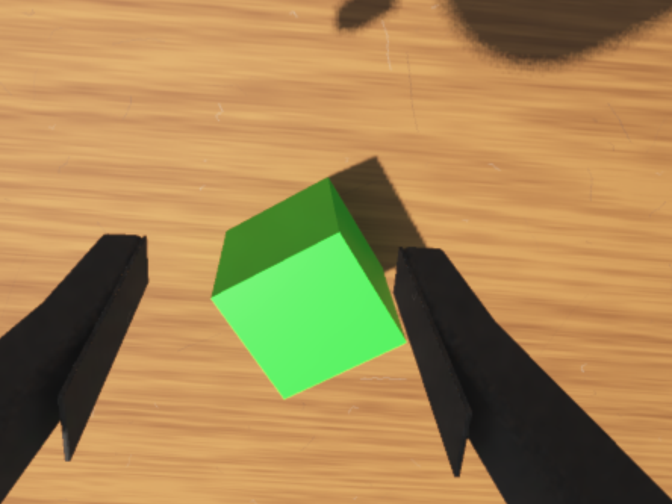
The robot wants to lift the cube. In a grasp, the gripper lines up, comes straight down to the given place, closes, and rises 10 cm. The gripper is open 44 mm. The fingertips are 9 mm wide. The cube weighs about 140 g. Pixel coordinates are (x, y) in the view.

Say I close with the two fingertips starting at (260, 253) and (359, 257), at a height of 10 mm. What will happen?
A finger hits the cube on the way in.
